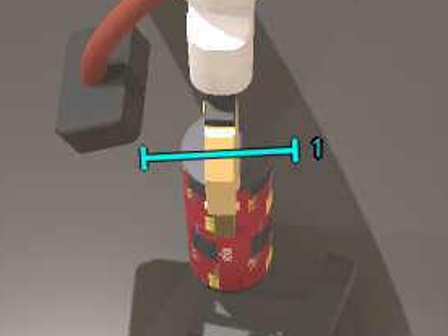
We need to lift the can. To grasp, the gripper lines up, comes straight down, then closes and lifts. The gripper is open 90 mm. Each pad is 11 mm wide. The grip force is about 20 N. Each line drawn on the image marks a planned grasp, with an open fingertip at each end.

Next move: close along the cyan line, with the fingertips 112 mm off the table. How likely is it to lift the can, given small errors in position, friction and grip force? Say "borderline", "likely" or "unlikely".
likely
